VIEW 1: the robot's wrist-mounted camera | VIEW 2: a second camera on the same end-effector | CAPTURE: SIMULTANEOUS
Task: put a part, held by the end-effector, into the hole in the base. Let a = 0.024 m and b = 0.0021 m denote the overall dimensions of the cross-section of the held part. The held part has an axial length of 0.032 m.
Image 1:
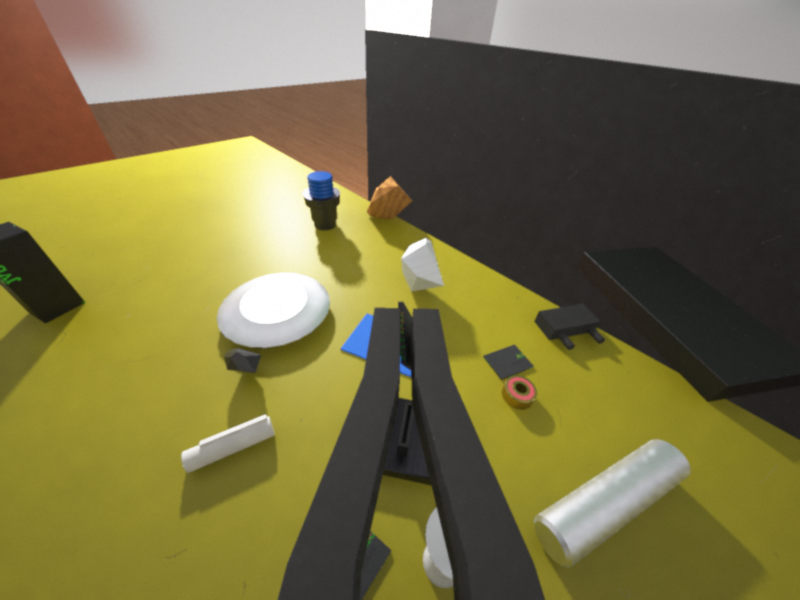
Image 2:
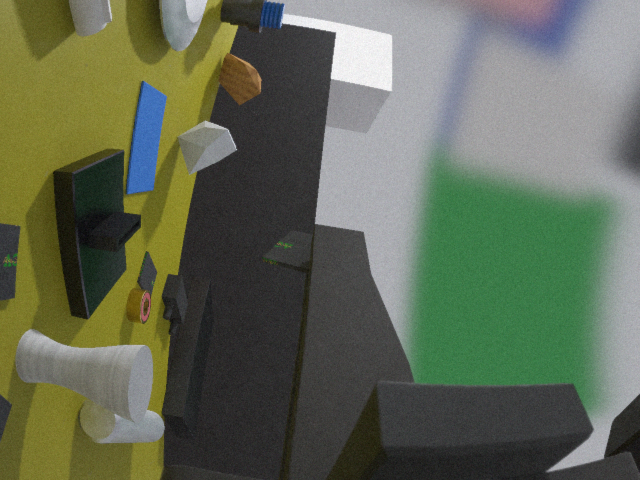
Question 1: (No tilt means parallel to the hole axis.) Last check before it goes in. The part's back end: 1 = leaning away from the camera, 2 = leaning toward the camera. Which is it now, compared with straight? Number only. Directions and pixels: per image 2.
2

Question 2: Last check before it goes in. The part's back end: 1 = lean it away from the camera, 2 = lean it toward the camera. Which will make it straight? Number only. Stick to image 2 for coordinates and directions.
1

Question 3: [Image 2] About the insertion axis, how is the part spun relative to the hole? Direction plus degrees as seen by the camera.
CCW 11°

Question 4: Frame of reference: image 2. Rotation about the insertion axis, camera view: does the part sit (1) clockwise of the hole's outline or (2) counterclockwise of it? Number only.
2

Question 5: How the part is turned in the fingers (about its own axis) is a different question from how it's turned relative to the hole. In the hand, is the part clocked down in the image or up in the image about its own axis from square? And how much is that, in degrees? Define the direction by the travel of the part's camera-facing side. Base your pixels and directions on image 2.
3° down

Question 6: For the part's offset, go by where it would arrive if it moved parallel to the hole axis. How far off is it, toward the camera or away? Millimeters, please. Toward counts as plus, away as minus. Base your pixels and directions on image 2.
-2.8 mm

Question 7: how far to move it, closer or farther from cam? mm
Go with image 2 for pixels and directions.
closer, 2.8 mm

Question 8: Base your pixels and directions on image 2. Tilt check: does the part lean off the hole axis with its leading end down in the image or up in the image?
Up

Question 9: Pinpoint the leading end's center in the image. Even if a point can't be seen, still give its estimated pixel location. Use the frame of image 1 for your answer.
x=413, y=346

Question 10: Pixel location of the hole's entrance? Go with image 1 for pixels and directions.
x=407, y=423

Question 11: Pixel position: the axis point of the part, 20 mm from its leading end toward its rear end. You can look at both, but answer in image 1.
x=407, y=337

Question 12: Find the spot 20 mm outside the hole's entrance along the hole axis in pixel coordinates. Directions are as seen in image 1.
x=409, y=405

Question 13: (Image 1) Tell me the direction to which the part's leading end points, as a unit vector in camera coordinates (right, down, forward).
[0.18, 0.31, 0.93]

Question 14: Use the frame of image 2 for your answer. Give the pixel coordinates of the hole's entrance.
x=129, y=232

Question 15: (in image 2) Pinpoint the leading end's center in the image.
x=277, y=244

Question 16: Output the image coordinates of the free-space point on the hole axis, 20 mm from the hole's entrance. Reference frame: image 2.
x=171, y=238

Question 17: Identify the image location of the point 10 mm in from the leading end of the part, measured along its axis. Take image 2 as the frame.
x=297, y=249

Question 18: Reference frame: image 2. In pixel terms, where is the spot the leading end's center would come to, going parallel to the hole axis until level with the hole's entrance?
x=132, y=225

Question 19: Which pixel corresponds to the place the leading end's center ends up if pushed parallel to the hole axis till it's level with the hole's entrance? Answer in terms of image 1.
x=405, y=416
